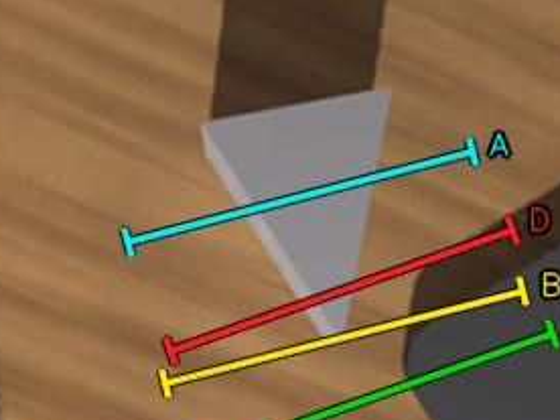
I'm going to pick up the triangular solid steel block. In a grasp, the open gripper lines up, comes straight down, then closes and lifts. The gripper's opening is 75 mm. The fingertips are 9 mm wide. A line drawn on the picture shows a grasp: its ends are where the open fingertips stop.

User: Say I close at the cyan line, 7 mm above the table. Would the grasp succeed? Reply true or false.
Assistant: true
